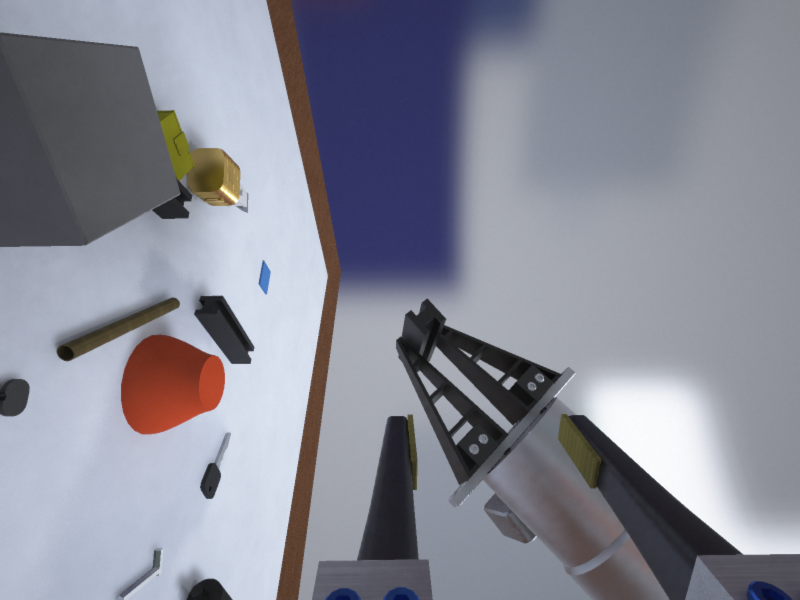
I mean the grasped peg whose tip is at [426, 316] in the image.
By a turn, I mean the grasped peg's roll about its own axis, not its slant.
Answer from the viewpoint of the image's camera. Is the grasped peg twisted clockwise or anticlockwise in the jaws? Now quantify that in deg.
4° clockwise
